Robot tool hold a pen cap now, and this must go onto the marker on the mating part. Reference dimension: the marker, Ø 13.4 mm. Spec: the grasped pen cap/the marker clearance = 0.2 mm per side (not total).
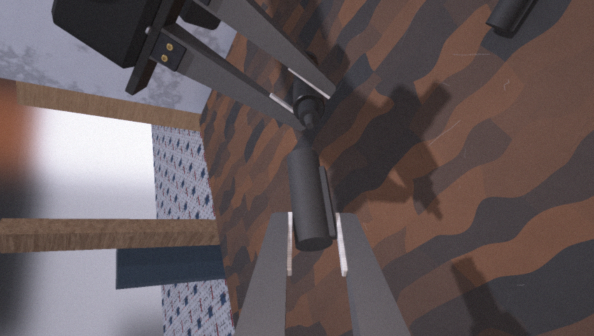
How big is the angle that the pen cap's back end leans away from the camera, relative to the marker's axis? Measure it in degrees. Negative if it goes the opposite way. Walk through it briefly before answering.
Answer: If it were straight, the pen cap would be seen about 34° from end-on
It's seen about 54° from end-on
Its back end leans 54 - 34 = 20° further from the camera, so its leading end points nearer to the camera
Answer: 20
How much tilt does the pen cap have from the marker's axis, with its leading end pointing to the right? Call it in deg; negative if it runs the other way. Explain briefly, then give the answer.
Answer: Leading end at (302,157)
30 mm back along its center line: (309,210)
If it were straight, that would be at (303,196)
The difference has a component of 5.0 px to the right
At about 2.25 px/mm, that's 5.0 / 2.25 = 2.2 mm
Its back end leans asin(2.2 / 30) = 4° that way, so its leading end points to the left
Answer: -4
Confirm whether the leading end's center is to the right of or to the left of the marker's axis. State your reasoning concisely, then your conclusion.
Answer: Leading end at (302,157), marker at (309,125)
Gap along the axis ≈ 27.8 mm
Pushed straight on, it lands at (301,130)
Its miss has a component of 8.3 px to the left
Scale that way ≈ 1.76 px/mm
Offset = 8.3 / 1.76 = 4.7 mm
Answer: Left
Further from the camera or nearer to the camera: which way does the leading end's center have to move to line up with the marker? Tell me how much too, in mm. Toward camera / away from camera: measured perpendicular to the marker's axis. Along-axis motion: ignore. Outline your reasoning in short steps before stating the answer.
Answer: Leading end at (302,157), marker at (309,125)
Gap along the axis ≈ 27.8 mm
Pushed straight on, it lands at (301,130)
Its miss has a component of 3.9 px further from the camera
Scale that way ≈ 1.54 px/mm
Offset = 3.9 / 1.54 = 2.5 mm
Answer: Nearer, 2.5 mm
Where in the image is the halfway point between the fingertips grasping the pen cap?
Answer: (313,215)
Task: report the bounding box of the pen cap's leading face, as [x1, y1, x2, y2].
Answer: [286, 147, 318, 166]
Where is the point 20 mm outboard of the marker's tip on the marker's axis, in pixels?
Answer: (311,144)
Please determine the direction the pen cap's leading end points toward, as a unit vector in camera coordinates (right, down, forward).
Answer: [-0.10, -0.82, 0.56]
